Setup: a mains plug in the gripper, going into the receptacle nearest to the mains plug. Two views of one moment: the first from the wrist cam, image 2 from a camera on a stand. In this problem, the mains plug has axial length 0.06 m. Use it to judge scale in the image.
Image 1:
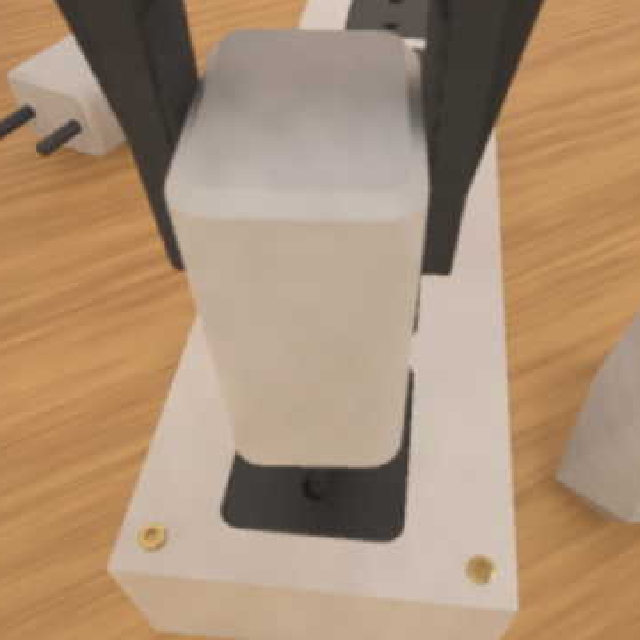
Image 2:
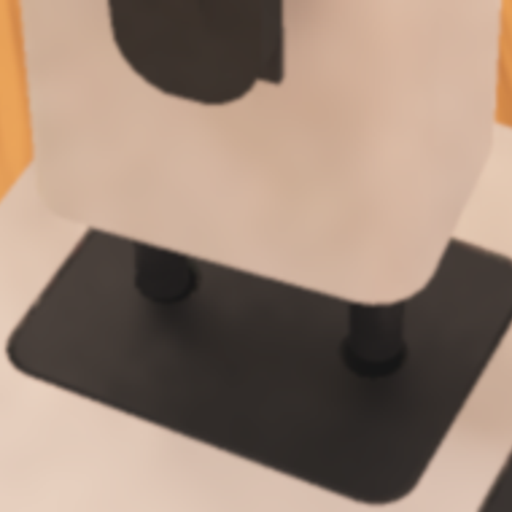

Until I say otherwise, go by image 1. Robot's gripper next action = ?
Twist the mains plug 5° clockwise, as seen from its top. Then push it straight in.
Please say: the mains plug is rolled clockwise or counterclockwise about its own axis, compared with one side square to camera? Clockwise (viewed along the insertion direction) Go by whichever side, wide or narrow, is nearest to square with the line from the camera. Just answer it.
clockwise
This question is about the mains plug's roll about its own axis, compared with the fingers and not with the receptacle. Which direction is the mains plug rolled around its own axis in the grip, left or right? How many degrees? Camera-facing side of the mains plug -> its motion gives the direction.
0°
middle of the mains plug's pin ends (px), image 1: (326, 436)
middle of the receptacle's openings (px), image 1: (324, 436)
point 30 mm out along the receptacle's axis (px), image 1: (317, 315)
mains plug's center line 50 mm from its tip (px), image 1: (310, 187)
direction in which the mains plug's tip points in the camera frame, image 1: [-0.02, 0.60, 0.80]
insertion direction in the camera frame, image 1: [-0.02, 0.60, 0.80]
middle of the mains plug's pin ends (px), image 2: (267, 314)
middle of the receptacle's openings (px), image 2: (269, 314)
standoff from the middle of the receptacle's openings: 0.0002 m
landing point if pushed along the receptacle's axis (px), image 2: (267, 316)
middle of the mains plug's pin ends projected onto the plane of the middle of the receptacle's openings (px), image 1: (326, 437)
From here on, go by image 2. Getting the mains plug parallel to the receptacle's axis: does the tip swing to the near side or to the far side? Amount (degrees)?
0°
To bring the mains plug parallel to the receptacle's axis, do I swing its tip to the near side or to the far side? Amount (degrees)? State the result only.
0°
